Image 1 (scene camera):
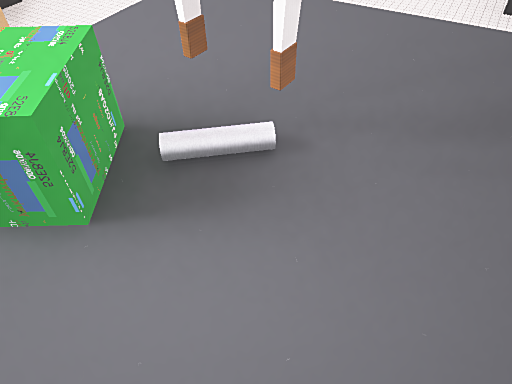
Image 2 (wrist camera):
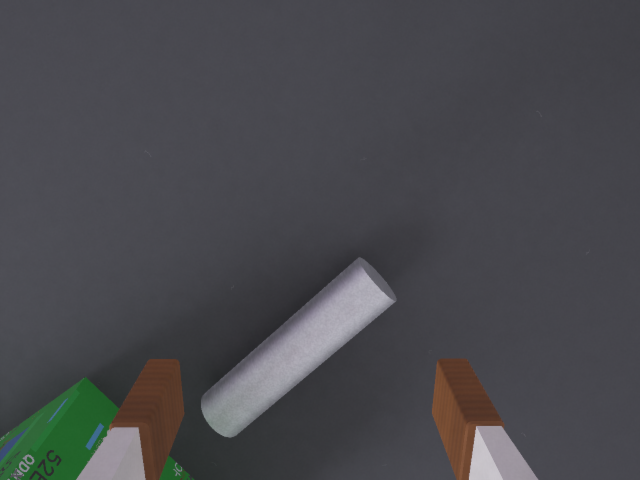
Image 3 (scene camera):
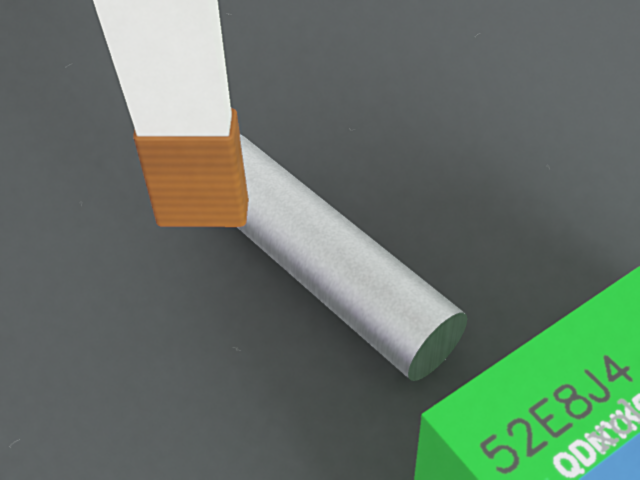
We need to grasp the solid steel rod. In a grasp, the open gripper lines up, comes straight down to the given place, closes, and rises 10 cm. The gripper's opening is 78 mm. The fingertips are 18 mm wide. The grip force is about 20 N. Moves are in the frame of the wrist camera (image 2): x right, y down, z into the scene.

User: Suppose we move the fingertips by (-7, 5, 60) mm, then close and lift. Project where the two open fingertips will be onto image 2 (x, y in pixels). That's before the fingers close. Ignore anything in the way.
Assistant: (206, 355) and (384, 354)

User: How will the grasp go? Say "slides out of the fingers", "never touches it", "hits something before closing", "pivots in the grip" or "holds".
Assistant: slides out of the fingers

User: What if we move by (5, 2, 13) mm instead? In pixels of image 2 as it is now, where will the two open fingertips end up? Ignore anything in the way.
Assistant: (208, 381) and (439, 381)

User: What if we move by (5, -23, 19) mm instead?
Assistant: (213, 303) and (435, 303)

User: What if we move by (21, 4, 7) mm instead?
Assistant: (254, 393) and (493, 393)

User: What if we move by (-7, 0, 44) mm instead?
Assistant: (197, 352) and (390, 352)

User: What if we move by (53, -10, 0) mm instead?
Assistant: (354, 354) and (604, 354)

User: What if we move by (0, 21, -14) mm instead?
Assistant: (167, 479) and (446, 477)
